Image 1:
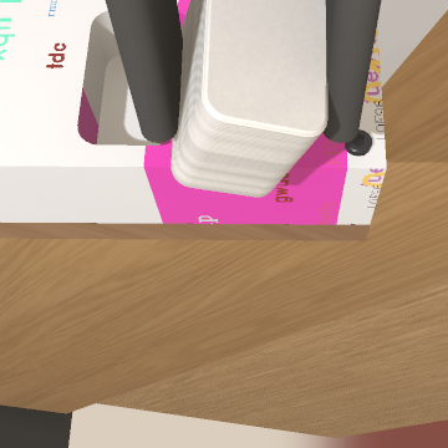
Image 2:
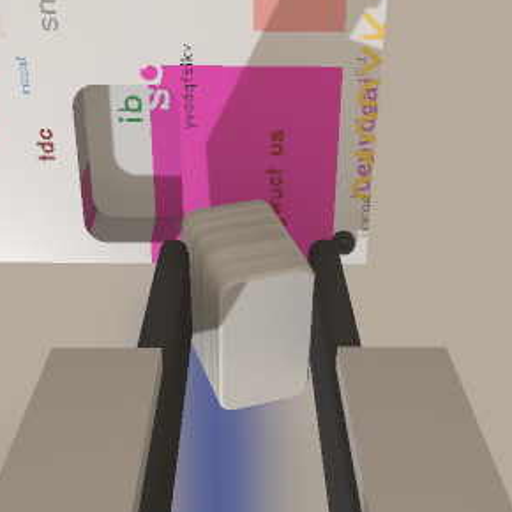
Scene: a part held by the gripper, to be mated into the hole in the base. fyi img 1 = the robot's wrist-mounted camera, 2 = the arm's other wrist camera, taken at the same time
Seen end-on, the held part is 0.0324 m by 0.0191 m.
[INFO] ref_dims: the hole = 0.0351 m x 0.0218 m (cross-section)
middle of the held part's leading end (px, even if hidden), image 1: x=225, y=111
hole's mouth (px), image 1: x=135, y=74
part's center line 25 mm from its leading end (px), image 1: x=267, y=31
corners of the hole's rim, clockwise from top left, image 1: x=93, y=9, x=191, y=10, x=182, y=145, x=74, y=144
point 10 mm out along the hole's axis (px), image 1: x=125, y=39
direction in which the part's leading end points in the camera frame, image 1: [-0.32, 0.21, 0.92]
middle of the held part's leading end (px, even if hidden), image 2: x=226, y=269
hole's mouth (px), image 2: x=130, y=167
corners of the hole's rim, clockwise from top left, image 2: x=70, y=84, x=178, y=85, x=184, y=242, x=86, y=242
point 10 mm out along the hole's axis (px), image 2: x=124, y=185
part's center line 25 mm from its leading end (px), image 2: x=265, y=340
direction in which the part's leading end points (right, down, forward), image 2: [-0.33, -0.61, 0.72]
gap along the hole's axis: 11.7 mm
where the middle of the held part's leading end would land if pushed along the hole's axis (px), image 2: x=227, y=244
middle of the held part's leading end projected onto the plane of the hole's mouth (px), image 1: x=229, y=147
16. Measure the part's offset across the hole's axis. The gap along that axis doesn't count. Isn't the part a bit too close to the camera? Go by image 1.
Yes
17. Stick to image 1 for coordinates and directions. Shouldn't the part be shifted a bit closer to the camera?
No
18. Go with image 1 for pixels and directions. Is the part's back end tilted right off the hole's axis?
yes
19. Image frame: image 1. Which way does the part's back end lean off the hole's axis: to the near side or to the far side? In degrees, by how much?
near side, 12°
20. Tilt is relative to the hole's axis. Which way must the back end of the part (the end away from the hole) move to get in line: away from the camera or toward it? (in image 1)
Away from the camera
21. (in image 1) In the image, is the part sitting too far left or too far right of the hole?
Right
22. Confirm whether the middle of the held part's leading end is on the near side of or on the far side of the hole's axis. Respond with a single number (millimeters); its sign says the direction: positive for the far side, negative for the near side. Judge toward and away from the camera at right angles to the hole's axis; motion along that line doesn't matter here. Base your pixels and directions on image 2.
14.1
